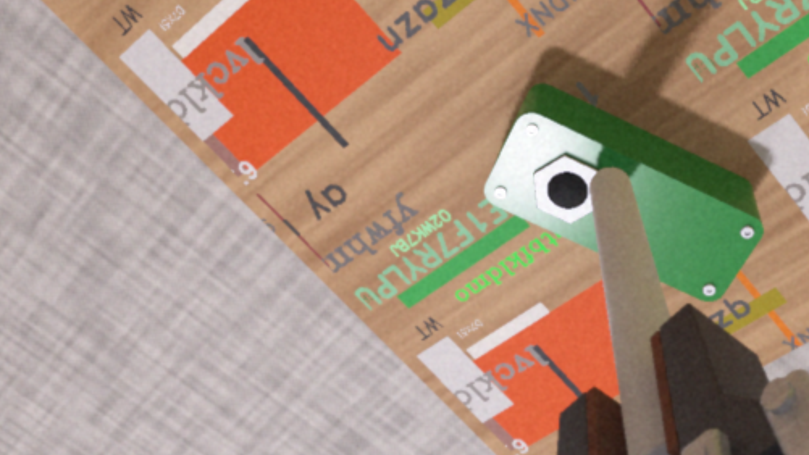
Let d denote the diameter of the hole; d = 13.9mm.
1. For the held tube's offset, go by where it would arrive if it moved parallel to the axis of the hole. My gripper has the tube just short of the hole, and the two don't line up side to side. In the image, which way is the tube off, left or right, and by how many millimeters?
Right, 13.2 mm
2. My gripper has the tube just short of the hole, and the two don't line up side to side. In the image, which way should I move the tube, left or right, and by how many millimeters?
Left, 13.2 mm
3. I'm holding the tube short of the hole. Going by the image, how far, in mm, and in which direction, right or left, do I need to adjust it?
13.2 mm, left
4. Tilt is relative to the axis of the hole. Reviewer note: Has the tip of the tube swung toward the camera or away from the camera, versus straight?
The tip has swung 6.8° away from the camera.
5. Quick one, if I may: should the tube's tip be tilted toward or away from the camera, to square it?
Toward
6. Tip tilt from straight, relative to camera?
6.8° away from the camera.
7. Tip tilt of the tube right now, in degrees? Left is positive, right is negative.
+6.1°
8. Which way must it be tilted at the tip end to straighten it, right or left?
right
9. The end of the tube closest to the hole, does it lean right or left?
It leans left.
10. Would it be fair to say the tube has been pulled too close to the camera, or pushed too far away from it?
pulled
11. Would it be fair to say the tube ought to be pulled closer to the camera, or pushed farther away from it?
pushed
